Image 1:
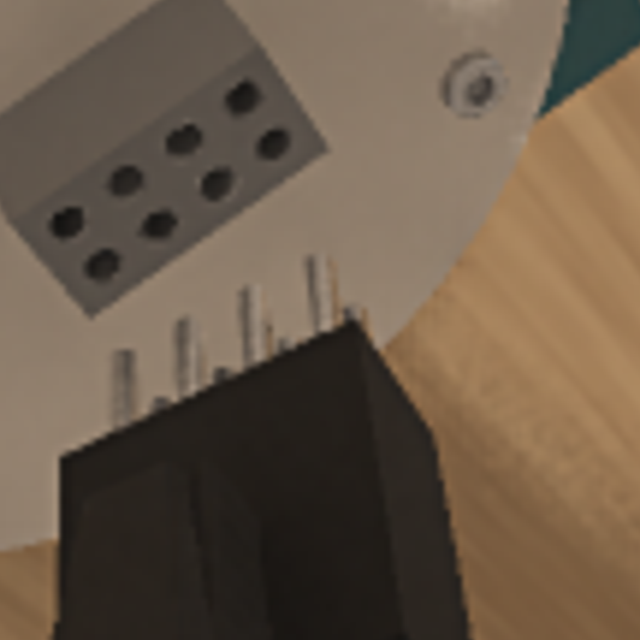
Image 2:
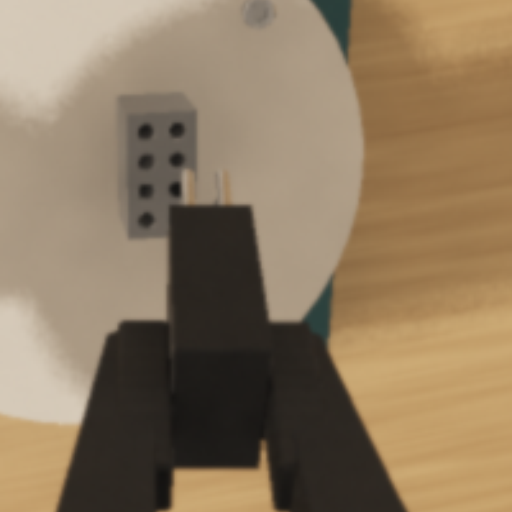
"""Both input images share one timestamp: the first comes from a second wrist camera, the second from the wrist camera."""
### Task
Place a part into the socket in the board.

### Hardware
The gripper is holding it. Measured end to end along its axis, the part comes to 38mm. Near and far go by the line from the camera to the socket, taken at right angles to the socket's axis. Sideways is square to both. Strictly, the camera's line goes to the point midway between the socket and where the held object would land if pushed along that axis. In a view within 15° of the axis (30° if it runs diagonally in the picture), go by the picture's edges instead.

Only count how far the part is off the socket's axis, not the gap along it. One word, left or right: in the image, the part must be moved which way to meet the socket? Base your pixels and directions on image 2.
left
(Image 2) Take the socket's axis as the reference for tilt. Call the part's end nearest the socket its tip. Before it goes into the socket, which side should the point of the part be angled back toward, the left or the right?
It should be angled back toward the left.
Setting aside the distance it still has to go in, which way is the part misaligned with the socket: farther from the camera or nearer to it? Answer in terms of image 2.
Farther
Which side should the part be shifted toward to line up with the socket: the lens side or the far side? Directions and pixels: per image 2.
the lens side
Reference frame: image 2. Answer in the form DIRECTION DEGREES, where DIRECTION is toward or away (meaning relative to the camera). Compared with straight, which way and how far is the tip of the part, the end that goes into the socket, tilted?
toward 9.8
